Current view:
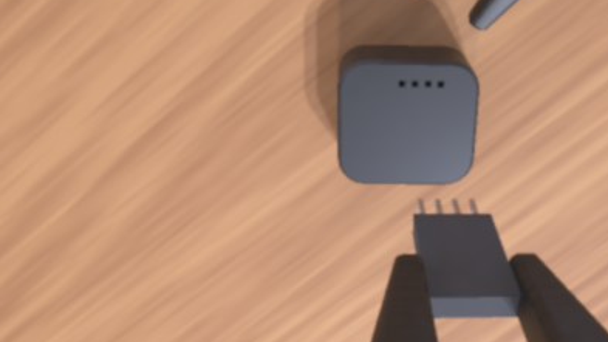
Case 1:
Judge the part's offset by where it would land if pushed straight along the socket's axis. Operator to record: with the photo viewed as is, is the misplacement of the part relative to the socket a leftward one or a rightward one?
Leftward

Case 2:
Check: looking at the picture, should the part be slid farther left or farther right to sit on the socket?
Farther right

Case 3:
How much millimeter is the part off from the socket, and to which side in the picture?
2.7 mm to the left

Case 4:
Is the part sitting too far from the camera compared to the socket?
Yes

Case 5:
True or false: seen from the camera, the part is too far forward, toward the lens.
False

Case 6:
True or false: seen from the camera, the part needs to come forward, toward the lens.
True

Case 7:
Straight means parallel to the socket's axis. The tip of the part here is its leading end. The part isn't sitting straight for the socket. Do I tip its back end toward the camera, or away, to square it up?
Toward
